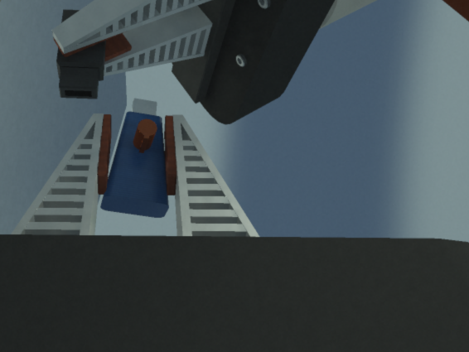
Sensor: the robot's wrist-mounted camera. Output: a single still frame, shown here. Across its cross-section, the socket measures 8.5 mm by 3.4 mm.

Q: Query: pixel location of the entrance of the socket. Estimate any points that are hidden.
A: (78, 93)
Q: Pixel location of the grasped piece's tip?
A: (144, 102)
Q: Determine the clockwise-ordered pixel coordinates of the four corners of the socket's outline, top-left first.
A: (64, 90), (91, 91), (91, 96), (65, 95)
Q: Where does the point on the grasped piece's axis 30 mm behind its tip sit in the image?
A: (136, 187)
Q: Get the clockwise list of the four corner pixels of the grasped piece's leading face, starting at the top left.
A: (133, 97), (157, 101), (155, 106), (132, 102)
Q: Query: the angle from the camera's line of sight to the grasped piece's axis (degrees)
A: 55 degrees
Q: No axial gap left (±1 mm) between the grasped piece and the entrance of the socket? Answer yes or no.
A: Yes
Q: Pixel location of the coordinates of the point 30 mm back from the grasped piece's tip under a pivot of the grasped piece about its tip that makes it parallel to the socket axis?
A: (143, 191)
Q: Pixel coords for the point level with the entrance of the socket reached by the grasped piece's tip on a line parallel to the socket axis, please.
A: (144, 100)
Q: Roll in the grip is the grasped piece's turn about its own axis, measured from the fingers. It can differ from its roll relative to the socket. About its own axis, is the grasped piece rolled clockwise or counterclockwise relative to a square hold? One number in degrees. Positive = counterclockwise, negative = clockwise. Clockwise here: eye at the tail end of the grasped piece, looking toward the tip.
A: -9
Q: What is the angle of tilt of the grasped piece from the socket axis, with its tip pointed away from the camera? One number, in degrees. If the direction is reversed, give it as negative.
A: 4
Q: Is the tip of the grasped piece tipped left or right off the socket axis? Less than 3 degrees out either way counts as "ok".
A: Right
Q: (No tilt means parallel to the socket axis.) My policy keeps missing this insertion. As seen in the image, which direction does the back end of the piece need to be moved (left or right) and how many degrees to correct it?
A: Right, 5 degrees
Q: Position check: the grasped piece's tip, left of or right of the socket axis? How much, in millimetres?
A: Right, 21.4 mm
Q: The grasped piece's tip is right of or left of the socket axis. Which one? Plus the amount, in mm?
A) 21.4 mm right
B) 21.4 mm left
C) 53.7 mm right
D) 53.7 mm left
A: A
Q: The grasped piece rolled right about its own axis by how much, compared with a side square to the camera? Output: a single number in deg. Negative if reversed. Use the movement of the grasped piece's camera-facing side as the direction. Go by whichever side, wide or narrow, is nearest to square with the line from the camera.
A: 6
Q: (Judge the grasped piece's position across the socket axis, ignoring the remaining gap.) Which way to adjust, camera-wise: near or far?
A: Near.
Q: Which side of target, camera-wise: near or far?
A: Far.
